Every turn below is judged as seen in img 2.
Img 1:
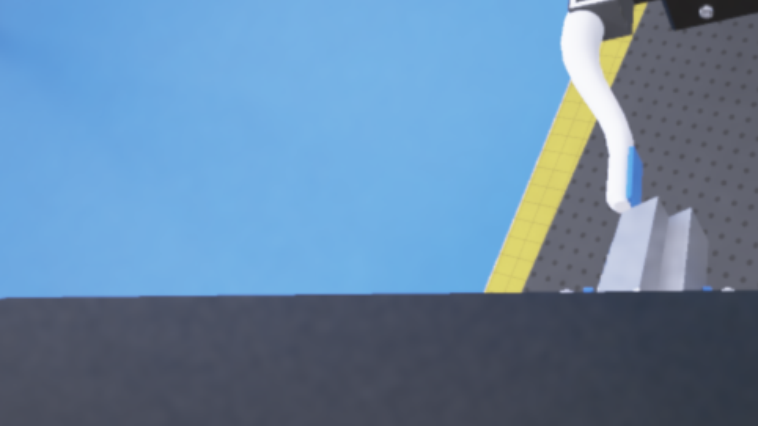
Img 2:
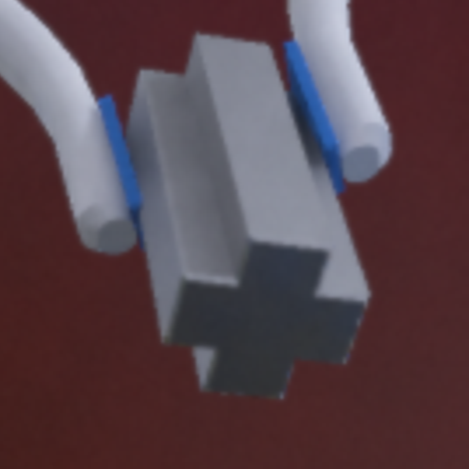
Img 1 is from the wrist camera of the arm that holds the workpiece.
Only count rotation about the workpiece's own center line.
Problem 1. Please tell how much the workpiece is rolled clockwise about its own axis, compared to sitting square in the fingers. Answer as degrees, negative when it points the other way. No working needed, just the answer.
25.7
